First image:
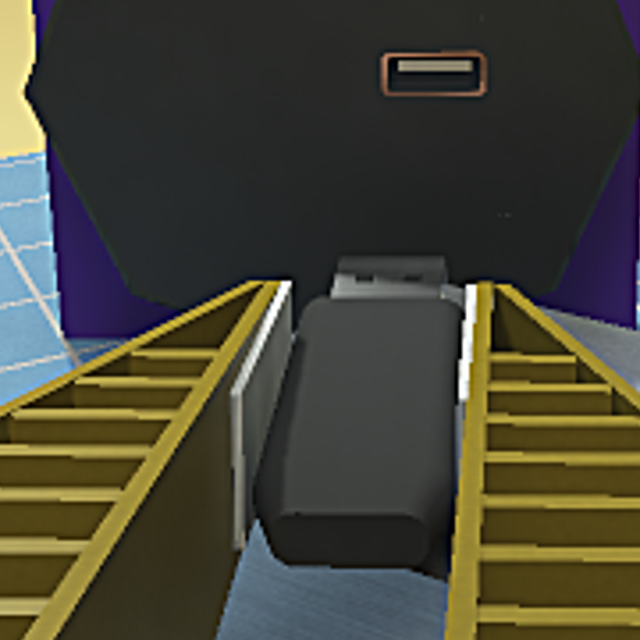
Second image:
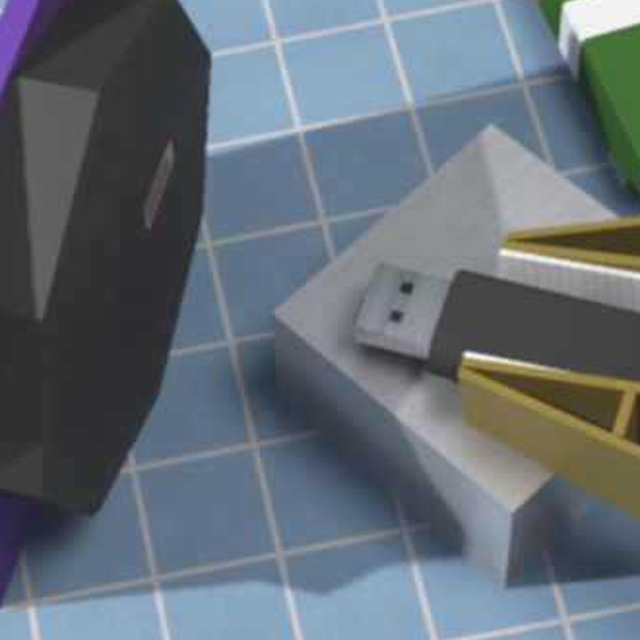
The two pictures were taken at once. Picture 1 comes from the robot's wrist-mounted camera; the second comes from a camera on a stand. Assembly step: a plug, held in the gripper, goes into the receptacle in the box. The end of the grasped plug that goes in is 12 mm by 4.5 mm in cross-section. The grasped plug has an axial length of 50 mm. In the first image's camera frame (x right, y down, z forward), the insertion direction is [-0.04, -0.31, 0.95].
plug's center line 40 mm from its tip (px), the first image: (359, 474)
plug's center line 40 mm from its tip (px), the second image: (627, 367)
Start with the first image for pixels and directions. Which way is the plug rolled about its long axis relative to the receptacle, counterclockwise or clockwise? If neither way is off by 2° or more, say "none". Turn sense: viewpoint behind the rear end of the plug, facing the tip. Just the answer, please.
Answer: none
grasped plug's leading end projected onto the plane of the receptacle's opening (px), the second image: (157, 258)
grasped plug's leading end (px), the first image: (392, 275)
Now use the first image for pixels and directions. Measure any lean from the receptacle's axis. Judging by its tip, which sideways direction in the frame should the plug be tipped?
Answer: Left
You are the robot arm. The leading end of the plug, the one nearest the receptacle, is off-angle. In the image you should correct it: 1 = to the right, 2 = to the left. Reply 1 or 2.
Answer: 2
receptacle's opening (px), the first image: (434, 74)
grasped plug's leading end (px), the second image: (365, 301)
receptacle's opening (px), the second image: (158, 185)
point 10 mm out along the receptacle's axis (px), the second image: (222, 197)
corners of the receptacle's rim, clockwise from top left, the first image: (387, 57), (481, 56), (480, 91), (387, 91)
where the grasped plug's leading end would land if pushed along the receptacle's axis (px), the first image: (398, 167)
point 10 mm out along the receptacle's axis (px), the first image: (434, 98)
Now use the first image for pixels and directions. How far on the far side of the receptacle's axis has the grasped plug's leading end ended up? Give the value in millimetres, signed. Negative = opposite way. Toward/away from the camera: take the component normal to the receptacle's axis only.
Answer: 13
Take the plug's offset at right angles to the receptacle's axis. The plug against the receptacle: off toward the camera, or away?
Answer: away
